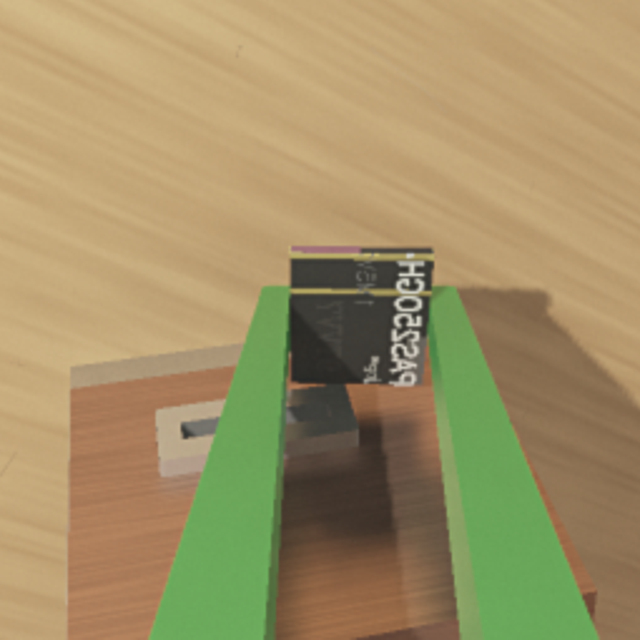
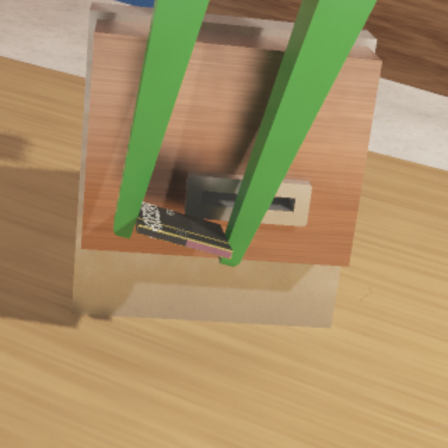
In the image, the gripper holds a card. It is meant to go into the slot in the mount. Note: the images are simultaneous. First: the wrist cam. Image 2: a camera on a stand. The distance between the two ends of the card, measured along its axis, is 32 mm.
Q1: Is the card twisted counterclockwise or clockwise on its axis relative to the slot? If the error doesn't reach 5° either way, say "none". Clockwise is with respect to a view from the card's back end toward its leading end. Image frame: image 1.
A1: Clockwise
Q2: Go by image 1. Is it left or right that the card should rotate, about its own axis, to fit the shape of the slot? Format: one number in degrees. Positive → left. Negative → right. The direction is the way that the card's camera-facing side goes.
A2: -12.2
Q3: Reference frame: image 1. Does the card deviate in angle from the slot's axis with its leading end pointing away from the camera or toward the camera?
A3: Away
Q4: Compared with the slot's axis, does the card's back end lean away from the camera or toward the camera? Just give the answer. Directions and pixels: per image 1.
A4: Toward
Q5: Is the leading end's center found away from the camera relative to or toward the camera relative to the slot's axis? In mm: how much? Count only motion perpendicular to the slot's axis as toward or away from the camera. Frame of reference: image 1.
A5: Away, 8.9 mm
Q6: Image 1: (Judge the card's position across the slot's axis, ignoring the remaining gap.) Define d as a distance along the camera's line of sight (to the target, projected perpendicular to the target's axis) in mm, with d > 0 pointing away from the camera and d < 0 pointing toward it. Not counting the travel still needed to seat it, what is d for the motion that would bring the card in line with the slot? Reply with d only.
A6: -8.9
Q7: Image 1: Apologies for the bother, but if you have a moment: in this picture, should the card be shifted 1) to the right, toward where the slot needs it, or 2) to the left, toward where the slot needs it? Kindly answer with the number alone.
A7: 2
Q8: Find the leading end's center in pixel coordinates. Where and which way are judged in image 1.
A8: x=356, y=380
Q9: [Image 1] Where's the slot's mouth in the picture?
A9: x=256, y=419
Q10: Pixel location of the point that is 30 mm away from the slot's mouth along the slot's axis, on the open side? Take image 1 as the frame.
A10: x=251, y=275
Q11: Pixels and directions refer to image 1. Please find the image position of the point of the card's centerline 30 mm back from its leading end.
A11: x=361, y=259
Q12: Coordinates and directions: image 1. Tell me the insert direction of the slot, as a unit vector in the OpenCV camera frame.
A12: [0.00, 0.92, 0.39]
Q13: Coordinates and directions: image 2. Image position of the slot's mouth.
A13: x=248, y=201
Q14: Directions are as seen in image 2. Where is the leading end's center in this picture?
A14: x=177, y=215
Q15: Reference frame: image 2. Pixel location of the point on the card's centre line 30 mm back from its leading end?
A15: x=184, y=240
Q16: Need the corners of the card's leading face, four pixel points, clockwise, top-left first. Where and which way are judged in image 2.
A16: x=136, y=200, x=220, y=223, x=217, y=231, x=133, y=207
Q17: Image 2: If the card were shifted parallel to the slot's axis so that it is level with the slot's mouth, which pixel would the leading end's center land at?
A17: x=177, y=215
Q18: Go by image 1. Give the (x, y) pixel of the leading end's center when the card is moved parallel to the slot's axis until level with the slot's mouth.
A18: x=356, y=382
